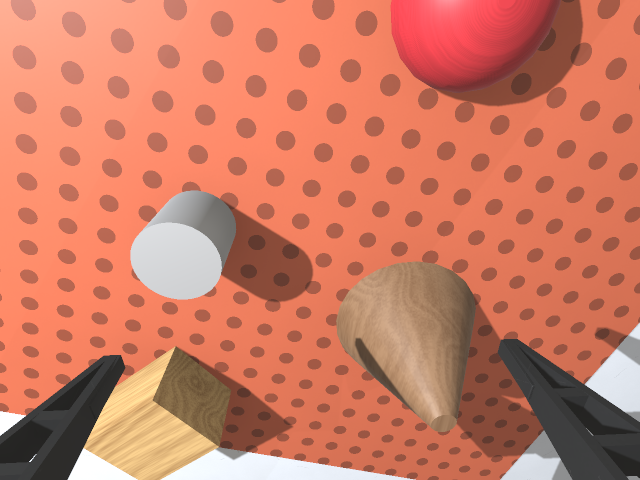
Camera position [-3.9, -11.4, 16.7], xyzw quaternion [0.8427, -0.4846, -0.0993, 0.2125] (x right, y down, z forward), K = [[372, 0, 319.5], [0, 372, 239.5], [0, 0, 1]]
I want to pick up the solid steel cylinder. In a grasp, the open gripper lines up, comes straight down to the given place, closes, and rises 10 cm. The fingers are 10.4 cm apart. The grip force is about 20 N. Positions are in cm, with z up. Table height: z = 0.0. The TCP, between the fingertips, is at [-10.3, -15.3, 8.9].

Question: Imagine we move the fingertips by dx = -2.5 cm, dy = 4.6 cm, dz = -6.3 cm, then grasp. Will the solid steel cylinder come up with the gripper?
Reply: Yes

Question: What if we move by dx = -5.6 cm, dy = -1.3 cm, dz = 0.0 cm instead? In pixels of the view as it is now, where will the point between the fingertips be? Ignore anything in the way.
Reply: [265, 475]

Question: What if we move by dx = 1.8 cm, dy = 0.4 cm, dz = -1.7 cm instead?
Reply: [329, 267]

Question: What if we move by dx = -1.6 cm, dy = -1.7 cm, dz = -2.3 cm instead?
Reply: [330, 353]

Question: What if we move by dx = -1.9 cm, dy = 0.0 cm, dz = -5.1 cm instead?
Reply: [288, 295]
